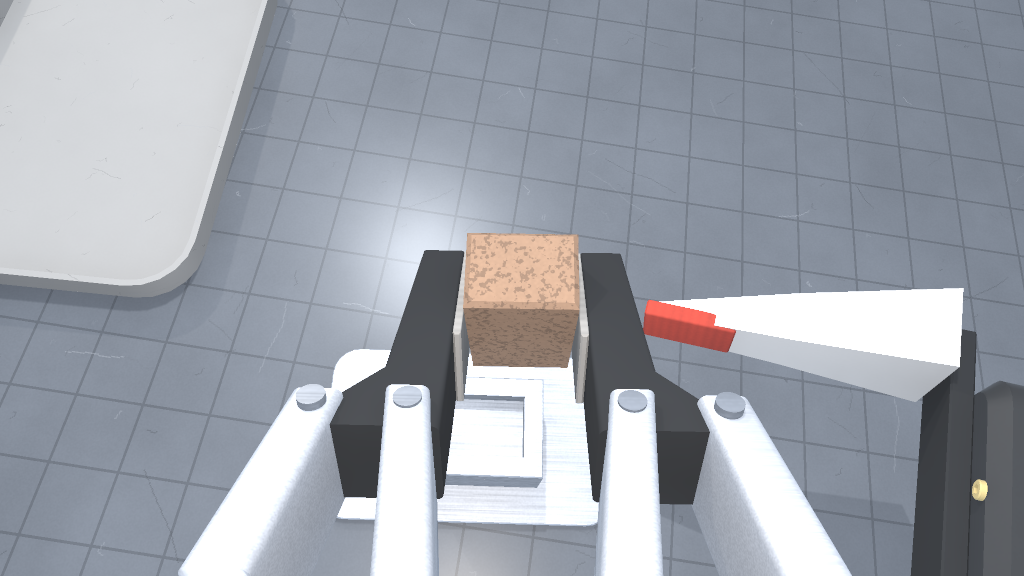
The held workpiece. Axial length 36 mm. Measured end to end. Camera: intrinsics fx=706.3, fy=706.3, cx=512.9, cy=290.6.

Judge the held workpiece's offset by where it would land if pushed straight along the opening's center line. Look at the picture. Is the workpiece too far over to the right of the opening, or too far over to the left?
right

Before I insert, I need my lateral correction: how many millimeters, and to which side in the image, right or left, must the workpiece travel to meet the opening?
5 mm, left

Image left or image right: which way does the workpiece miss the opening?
Image right

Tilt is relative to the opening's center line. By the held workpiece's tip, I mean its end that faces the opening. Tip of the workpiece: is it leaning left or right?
Right.

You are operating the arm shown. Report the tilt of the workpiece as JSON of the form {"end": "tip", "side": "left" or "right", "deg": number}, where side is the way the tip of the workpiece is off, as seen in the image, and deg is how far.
{"end": "tip", "side": "right", "deg": 4}
